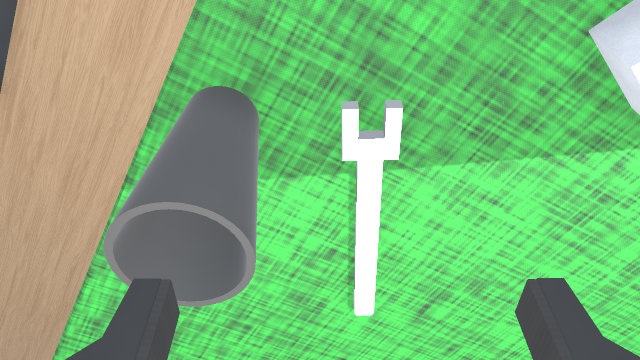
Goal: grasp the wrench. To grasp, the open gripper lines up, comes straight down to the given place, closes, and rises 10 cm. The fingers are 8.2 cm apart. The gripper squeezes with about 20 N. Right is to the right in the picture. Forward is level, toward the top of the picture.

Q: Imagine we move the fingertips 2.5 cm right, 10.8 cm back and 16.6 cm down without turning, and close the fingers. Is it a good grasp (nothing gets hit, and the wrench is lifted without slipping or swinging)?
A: Yes

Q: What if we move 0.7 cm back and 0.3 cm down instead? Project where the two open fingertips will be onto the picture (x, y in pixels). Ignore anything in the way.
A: (183, 305) and (509, 305)

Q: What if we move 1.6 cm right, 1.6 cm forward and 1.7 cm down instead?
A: (247, 199) and (580, 199)

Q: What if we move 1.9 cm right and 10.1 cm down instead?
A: (280, 94) and (485, 94)
